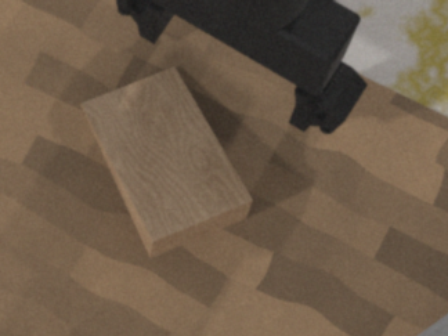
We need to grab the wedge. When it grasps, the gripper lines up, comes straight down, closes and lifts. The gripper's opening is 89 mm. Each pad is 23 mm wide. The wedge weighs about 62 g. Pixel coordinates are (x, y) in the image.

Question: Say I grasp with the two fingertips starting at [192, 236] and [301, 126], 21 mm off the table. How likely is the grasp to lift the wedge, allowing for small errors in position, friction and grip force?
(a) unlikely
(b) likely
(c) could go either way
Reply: a
